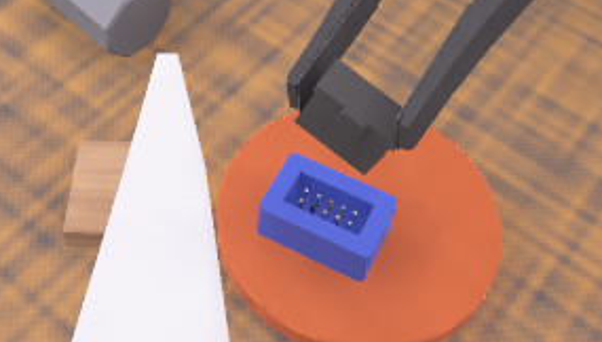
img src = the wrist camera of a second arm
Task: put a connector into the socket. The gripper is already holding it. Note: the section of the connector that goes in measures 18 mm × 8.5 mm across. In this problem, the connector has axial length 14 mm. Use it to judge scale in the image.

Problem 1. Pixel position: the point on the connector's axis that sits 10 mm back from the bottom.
[358, 112]

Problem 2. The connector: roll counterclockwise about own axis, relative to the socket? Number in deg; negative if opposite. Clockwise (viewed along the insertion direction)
-4

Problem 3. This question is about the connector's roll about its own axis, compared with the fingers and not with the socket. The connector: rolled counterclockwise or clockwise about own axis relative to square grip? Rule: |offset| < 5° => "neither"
neither

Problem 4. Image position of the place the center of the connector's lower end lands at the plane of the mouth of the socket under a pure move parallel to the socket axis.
[327, 195]

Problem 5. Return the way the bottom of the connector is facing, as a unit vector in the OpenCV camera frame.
[-0.33, 0.56, 0.76]

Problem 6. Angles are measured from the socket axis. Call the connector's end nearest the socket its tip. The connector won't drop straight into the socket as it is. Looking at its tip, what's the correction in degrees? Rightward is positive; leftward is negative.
+18°

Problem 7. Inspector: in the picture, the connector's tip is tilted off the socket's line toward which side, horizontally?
Left

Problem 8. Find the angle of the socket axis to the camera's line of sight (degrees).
33°

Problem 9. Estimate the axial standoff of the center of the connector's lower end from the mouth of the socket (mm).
22.1 mm

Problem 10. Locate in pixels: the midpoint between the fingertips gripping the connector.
[346, 116]

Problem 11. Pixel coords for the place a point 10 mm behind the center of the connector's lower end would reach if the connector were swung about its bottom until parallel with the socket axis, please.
[343, 105]

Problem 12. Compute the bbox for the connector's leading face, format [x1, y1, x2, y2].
[293, 97, 381, 176]

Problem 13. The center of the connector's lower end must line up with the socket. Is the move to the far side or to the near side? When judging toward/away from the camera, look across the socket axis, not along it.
Near side

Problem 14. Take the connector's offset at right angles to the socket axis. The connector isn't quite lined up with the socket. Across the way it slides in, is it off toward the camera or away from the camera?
away

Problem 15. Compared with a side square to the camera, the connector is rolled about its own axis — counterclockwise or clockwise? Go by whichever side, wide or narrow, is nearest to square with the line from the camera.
Counterclockwise

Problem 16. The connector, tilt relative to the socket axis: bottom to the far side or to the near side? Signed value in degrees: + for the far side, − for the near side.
3

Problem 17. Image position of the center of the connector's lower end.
[337, 136]
